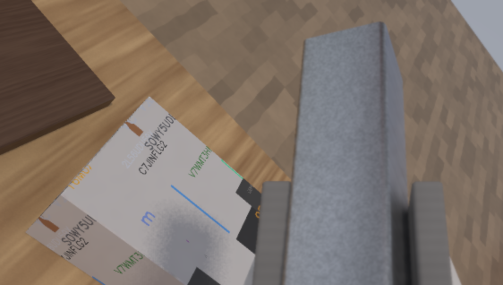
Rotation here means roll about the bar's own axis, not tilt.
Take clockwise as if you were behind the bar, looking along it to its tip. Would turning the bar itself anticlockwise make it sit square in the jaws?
No
